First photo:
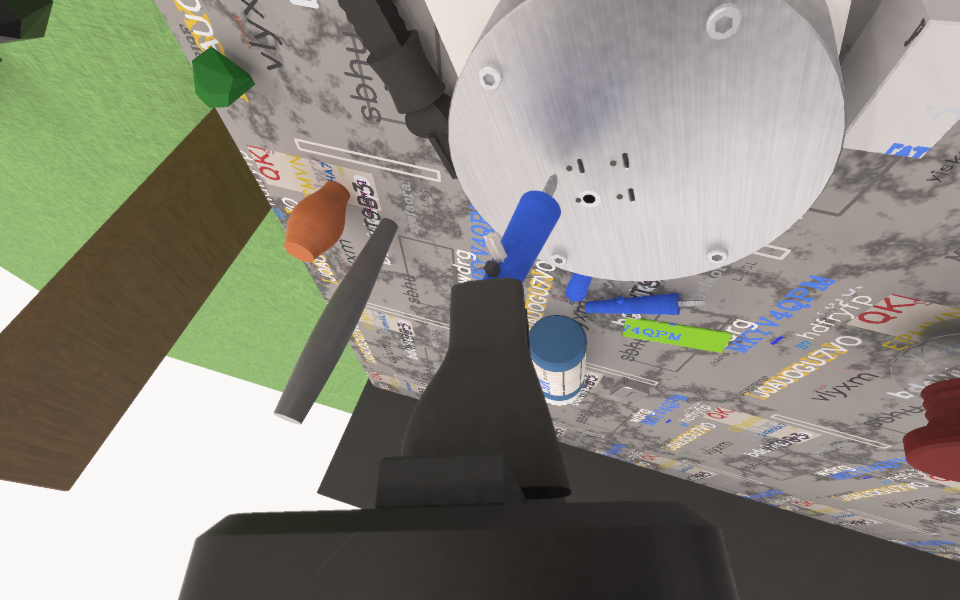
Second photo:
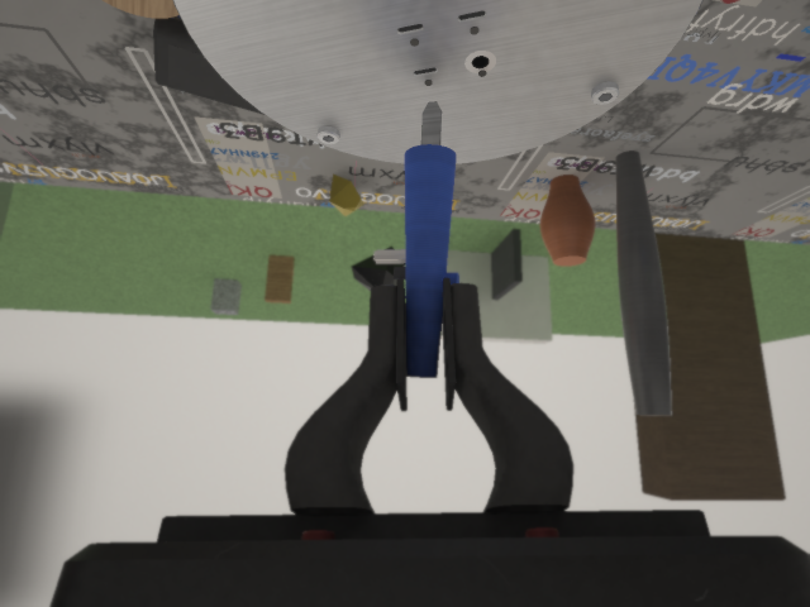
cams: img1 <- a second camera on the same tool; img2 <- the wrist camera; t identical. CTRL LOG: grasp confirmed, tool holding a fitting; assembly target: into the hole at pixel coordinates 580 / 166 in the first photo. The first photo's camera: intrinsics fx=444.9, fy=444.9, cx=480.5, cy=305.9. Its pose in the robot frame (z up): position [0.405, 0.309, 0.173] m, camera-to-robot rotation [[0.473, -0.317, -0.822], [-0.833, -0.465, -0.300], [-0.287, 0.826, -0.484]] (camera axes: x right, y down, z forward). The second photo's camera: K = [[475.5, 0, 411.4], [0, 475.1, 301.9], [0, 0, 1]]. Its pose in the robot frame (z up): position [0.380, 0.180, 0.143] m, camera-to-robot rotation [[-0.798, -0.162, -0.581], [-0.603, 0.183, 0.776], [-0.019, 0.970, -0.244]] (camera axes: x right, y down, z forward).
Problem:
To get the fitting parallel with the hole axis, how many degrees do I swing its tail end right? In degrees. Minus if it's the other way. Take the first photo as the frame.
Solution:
+8

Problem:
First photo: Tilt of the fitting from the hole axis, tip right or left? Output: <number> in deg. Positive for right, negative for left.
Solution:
+8

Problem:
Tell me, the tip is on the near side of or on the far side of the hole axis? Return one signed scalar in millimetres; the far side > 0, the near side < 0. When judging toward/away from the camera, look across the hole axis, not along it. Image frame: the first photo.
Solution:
+3

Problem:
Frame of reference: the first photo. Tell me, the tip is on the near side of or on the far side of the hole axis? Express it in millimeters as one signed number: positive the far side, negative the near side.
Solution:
+3

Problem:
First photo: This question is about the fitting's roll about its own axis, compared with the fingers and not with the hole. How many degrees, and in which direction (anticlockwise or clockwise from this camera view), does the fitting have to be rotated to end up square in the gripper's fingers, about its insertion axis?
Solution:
15°, clockwise

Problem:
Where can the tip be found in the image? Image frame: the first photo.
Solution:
(556, 176)

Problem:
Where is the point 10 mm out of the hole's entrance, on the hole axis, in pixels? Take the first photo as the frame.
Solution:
(575, 188)

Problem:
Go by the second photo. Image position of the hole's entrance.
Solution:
(425, 72)

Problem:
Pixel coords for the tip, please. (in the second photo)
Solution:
(432, 102)

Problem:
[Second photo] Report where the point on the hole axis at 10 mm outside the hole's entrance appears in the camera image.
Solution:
(424, 106)

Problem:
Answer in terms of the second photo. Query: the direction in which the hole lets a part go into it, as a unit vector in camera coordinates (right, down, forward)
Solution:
[0.02, -0.97, 0.24]

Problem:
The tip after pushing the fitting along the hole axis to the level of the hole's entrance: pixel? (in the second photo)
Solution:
(432, 91)

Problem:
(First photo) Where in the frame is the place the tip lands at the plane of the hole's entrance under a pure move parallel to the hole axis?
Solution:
(558, 169)

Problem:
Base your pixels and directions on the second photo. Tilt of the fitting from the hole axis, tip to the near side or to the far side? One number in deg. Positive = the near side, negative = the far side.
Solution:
+8

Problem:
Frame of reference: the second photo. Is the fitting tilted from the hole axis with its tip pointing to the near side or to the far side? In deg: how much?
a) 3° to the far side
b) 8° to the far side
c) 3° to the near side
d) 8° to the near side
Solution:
d
